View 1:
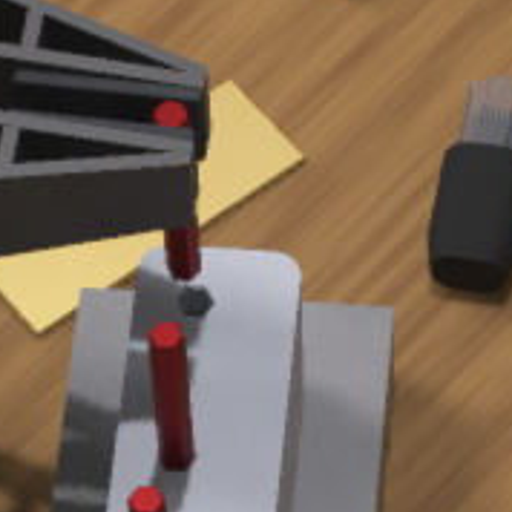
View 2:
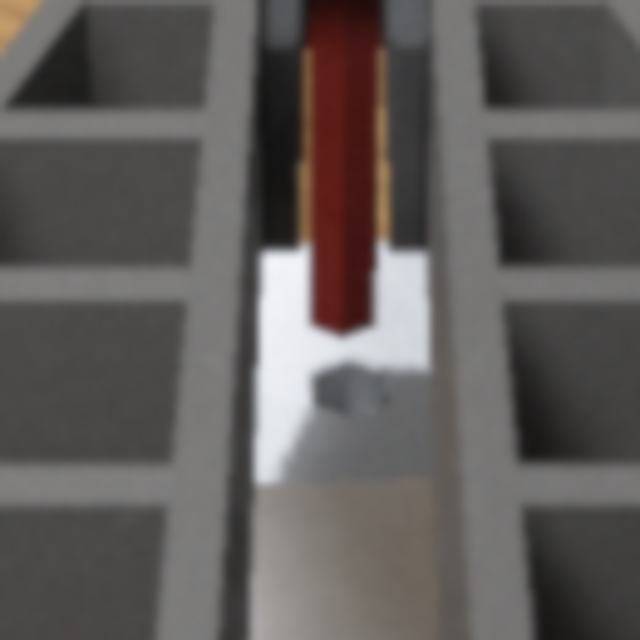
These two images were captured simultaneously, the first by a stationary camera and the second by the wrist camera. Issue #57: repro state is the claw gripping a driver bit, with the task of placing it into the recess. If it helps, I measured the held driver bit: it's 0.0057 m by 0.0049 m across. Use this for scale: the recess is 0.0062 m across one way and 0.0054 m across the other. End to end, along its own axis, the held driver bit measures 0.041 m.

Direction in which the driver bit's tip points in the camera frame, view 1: [0.02, 0.41, 0.91]
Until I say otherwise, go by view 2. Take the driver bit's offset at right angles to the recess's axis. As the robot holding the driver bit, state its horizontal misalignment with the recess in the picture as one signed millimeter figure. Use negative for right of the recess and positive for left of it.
+0.6 mm
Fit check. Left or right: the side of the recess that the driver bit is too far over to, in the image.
Left
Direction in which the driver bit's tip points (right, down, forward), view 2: [-0.01, 0.87, 0.50]
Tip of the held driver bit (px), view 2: (342, 316)
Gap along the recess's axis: 7.8 mm
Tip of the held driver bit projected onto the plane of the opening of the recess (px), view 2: (342, 398)
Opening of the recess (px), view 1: (194, 301)
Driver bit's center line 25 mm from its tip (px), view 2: (343, 28)
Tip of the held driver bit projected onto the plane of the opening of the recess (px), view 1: (186, 297)
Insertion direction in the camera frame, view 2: [0.00, 0.87, 0.50]
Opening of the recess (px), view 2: (350, 384)
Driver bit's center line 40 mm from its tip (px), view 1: (171, 116)
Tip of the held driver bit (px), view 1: (184, 269)
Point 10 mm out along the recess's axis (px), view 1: (192, 265)
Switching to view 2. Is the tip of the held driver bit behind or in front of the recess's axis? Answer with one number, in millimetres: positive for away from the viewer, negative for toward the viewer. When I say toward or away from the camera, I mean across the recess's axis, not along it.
-1.5
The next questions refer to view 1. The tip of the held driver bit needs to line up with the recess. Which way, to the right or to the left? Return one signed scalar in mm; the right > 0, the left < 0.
+1.3
